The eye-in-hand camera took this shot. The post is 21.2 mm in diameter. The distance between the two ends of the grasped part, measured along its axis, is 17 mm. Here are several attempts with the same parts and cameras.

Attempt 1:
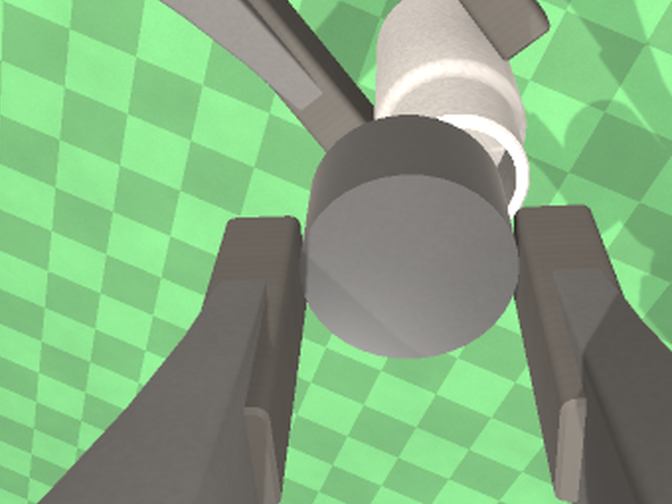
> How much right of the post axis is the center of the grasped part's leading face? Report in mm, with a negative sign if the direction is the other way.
-7.5
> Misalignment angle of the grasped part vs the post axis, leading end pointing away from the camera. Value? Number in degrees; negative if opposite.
0
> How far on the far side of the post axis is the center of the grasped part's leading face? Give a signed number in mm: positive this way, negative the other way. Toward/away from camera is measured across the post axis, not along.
-2.7

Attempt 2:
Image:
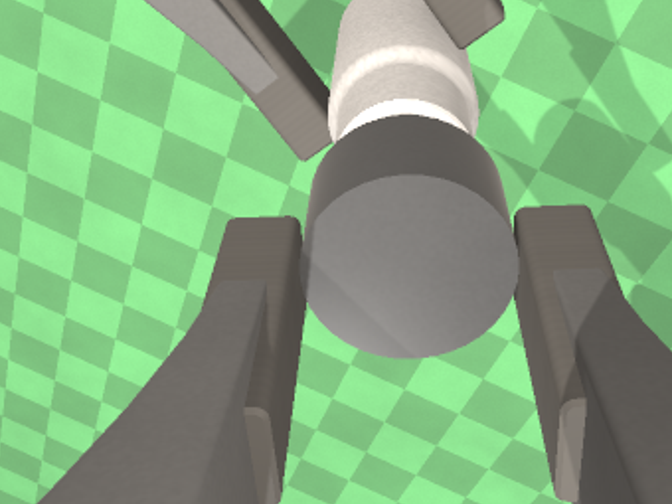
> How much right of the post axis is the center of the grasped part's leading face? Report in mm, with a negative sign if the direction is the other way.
0.0
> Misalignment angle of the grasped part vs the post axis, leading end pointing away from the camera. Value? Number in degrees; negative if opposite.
0
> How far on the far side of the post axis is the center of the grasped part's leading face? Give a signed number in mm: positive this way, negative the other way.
0.0

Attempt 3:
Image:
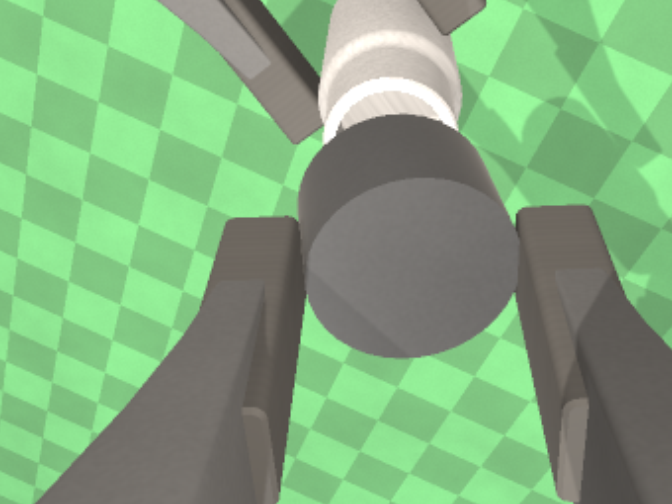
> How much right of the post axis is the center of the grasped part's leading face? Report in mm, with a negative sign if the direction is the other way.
0.2
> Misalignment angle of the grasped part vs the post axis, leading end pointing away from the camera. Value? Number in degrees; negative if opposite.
-3
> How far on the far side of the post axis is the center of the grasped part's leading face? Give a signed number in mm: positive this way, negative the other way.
-0.1
